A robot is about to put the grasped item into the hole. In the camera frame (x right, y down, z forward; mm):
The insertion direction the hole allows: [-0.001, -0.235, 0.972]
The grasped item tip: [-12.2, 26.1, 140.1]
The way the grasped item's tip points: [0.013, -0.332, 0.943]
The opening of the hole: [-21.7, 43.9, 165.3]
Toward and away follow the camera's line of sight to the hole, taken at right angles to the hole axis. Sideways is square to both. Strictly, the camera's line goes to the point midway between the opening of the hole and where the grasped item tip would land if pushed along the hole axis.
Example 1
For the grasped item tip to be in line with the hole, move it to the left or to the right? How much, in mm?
3.7 mm left
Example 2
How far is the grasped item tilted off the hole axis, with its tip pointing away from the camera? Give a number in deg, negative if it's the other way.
-6
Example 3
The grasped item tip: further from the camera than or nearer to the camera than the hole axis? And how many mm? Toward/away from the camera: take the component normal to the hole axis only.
24.8 mm nearer
